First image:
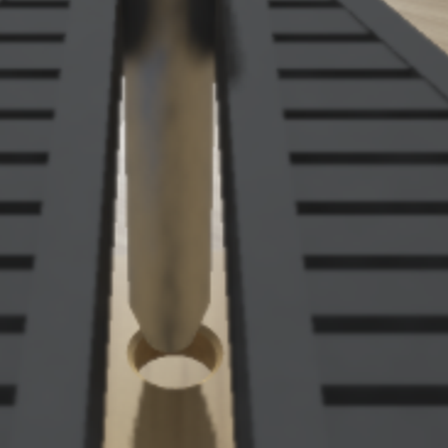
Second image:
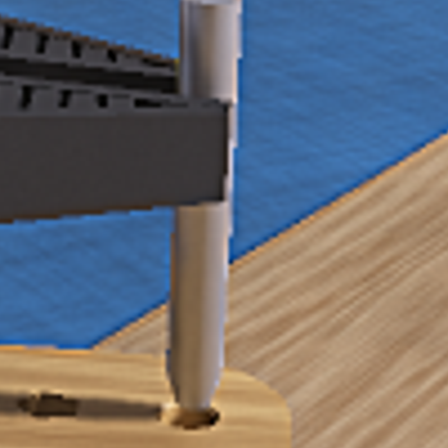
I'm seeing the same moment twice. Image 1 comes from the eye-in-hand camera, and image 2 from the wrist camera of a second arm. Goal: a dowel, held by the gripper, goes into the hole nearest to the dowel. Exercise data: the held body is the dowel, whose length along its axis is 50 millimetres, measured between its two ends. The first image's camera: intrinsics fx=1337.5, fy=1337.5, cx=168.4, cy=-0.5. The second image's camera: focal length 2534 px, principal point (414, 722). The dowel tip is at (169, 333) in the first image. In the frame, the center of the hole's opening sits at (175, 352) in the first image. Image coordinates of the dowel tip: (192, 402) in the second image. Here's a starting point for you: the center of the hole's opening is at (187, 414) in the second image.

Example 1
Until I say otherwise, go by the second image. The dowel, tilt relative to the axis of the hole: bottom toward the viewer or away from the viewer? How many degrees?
0°

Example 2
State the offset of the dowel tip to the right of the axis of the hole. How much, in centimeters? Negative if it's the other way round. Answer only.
0.06

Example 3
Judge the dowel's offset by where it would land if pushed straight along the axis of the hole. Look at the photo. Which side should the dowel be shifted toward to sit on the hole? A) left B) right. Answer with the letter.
A

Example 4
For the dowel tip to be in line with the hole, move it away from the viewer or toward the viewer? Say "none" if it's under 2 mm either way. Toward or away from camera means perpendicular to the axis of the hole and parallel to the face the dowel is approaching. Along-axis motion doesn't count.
none

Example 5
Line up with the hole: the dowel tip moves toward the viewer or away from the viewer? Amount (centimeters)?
0.05 cm toward
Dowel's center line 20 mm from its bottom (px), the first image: (169, 143)
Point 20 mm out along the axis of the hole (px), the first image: (175, 162)
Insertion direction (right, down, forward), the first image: [0.00, 0.86, 0.51]
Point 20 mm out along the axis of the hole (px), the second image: (194, 259)
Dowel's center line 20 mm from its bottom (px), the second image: (199, 246)
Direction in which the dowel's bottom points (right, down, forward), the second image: [-0.09, 0.85, 0.52]
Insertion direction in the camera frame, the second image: [-0.09, 0.85, 0.52]
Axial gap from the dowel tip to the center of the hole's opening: 0.14 cm
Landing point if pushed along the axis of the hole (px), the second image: (192, 413)
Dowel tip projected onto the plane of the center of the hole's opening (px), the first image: (169, 346)
